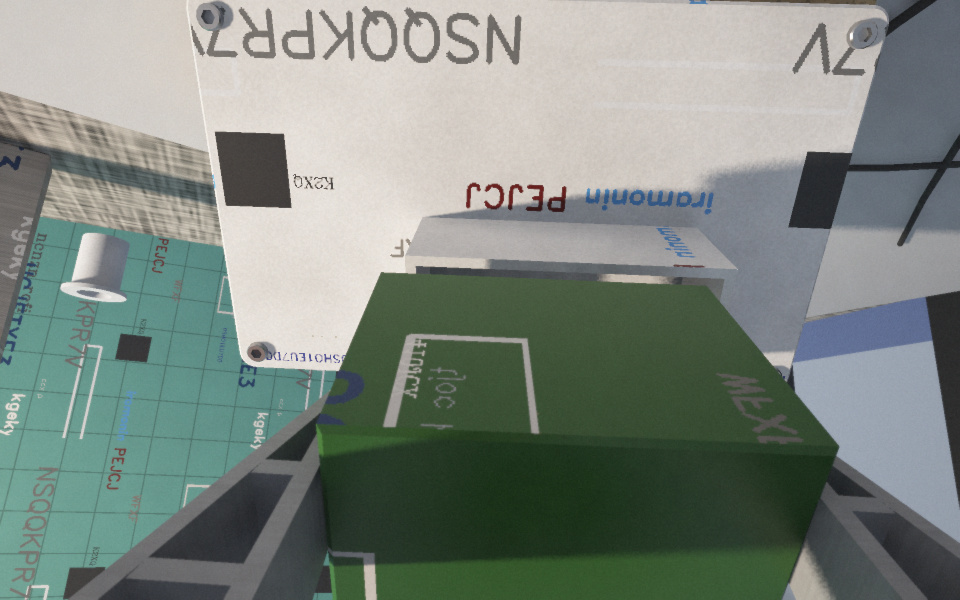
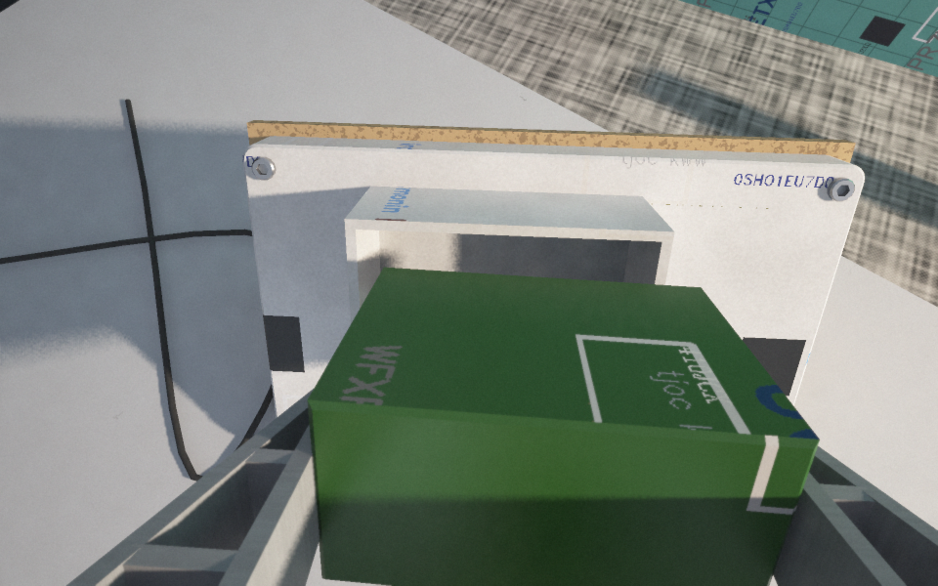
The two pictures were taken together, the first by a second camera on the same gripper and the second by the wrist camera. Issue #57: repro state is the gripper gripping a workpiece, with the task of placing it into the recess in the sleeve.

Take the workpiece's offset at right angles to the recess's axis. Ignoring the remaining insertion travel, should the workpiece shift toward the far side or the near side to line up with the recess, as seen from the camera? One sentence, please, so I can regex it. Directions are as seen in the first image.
It should shift toward the far side.

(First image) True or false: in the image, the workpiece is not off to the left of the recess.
False

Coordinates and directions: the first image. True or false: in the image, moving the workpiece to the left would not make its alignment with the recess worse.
False
